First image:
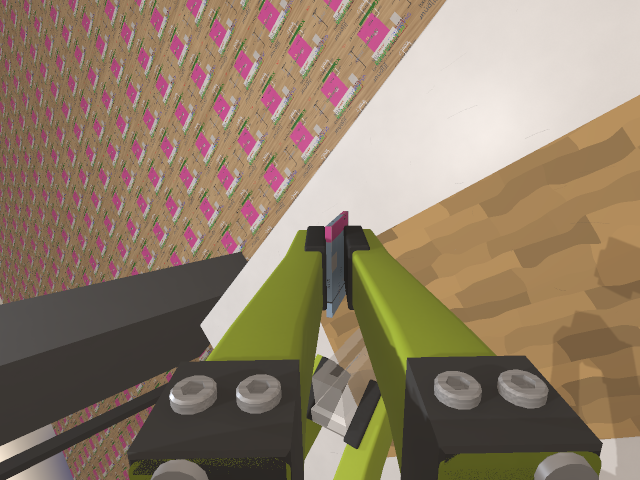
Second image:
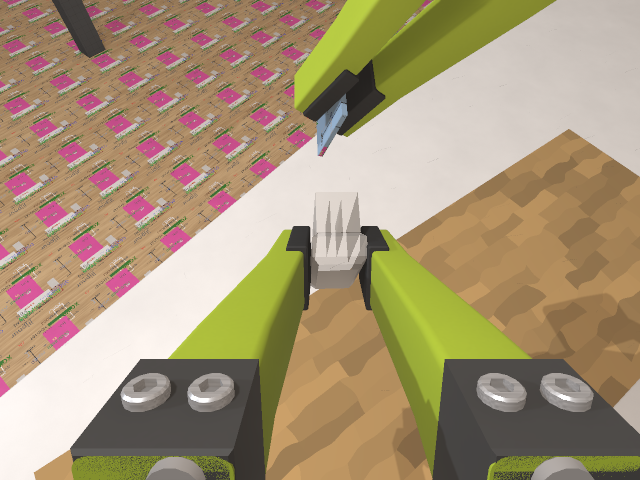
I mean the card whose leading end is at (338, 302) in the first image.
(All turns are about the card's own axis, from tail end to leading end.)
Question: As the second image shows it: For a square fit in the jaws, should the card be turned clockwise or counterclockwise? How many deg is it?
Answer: Clockwise, 17 degrees
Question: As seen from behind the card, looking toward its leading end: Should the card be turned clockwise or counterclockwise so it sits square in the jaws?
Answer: Counterclockwise
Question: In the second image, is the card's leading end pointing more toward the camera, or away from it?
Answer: Toward
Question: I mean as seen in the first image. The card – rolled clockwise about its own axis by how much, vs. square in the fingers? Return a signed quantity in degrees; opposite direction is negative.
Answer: 17
